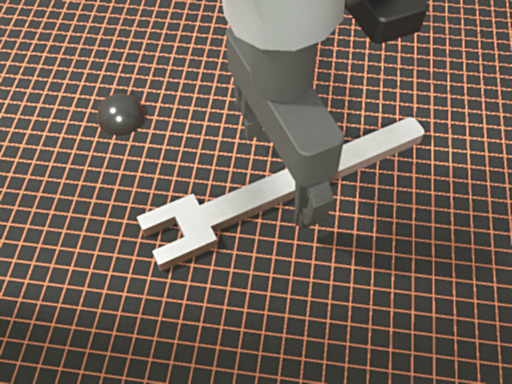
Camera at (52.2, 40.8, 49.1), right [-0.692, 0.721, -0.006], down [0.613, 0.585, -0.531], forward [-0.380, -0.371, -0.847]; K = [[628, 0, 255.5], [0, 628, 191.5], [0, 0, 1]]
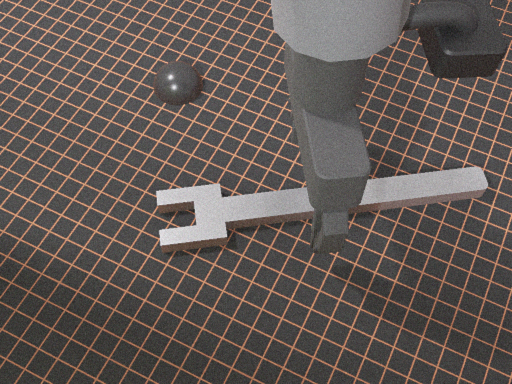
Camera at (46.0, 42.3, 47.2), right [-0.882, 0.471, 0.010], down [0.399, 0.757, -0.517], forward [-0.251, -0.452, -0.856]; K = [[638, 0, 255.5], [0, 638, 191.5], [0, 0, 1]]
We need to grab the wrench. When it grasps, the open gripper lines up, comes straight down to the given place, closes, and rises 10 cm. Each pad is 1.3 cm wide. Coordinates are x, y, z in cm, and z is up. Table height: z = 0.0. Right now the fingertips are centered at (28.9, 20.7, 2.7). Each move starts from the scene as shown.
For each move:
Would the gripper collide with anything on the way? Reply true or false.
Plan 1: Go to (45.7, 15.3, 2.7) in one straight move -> false
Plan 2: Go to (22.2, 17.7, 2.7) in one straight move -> false
